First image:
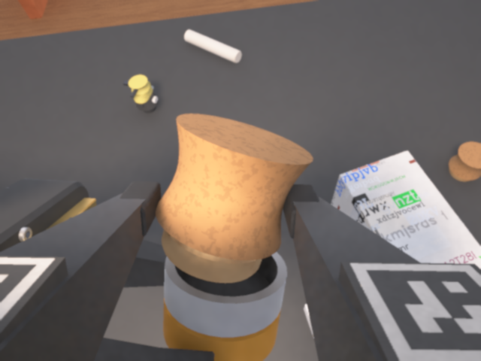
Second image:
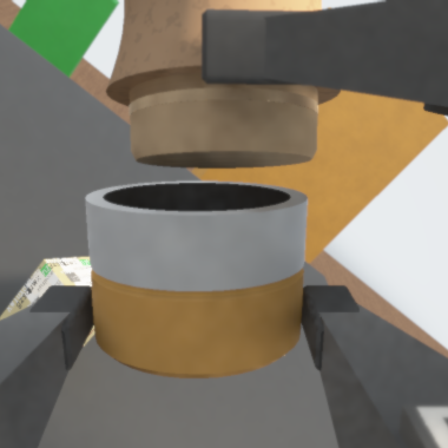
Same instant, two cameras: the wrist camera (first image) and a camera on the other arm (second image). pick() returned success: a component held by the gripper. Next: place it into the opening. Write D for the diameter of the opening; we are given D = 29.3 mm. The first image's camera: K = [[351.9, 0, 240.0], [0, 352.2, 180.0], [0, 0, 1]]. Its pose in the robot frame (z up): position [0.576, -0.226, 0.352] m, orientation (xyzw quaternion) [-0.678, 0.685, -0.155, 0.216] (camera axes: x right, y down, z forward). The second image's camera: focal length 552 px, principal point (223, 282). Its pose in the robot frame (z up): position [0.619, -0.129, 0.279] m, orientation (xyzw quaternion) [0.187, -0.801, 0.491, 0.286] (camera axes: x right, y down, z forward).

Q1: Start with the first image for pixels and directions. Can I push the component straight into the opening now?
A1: No. Swing the component's tail end 11° left, pivoting on its leading end. Shift the component 5 mm right and 4 mm away from the camera. Then push it straight in.
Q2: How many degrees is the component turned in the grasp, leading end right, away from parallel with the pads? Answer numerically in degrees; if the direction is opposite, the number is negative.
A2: -15
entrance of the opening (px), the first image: (226, 262)
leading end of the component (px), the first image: (210, 251)
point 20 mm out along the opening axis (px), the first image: (233, 198)
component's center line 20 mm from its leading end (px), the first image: (231, 184)
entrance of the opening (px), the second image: (197, 194)
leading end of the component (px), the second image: (224, 161)
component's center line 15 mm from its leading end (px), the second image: (223, 54)
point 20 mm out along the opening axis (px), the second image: (196, 58)
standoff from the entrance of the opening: 6 mm
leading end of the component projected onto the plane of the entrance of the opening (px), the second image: (223, 199)
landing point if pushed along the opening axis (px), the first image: (209, 269)
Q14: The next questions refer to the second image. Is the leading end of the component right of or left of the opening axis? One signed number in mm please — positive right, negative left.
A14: 4
